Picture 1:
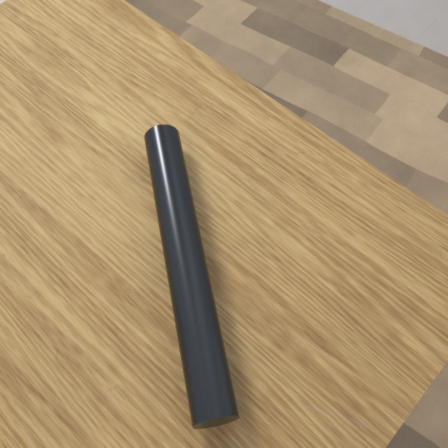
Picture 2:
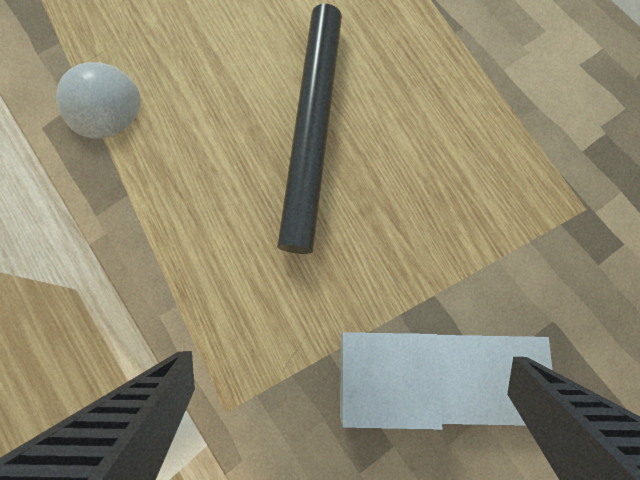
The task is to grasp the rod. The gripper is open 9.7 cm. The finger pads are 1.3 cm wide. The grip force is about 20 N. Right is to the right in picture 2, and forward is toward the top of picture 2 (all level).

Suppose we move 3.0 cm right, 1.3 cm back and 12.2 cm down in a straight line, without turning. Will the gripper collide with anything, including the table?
No
